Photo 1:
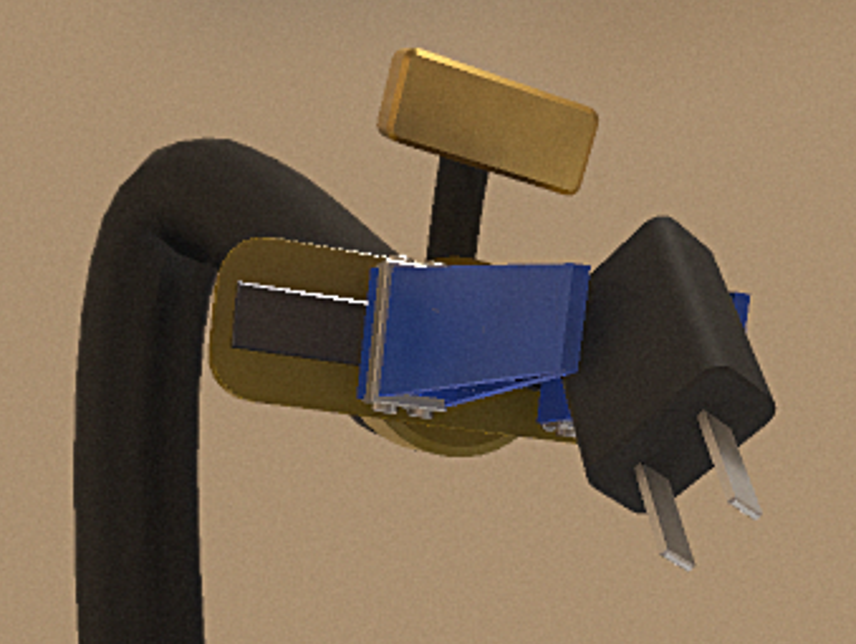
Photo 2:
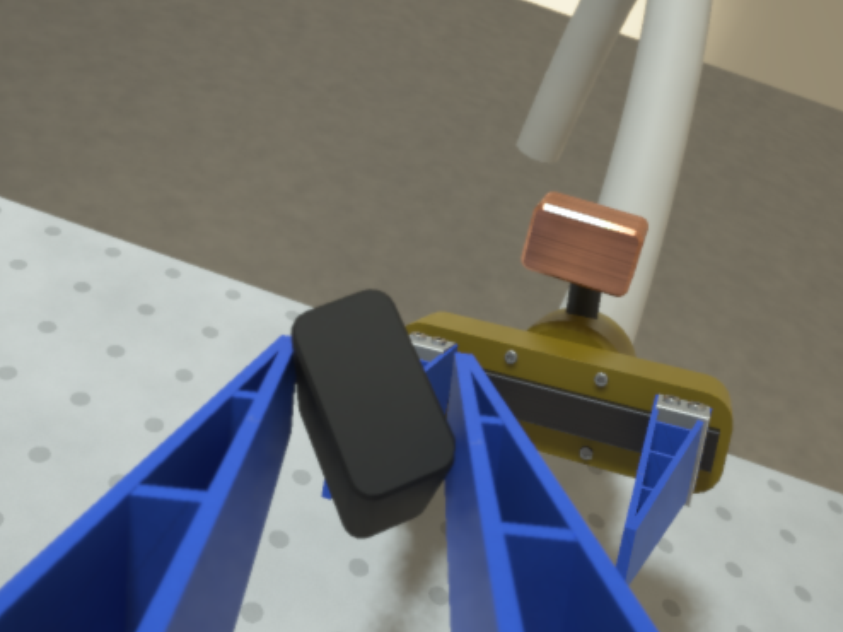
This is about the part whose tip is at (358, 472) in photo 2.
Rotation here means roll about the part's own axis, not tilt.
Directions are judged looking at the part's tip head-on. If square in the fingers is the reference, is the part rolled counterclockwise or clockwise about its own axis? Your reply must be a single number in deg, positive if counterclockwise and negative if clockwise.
-28.4

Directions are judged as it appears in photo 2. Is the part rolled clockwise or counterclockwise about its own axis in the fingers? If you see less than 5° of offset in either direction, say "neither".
Counterclockwise
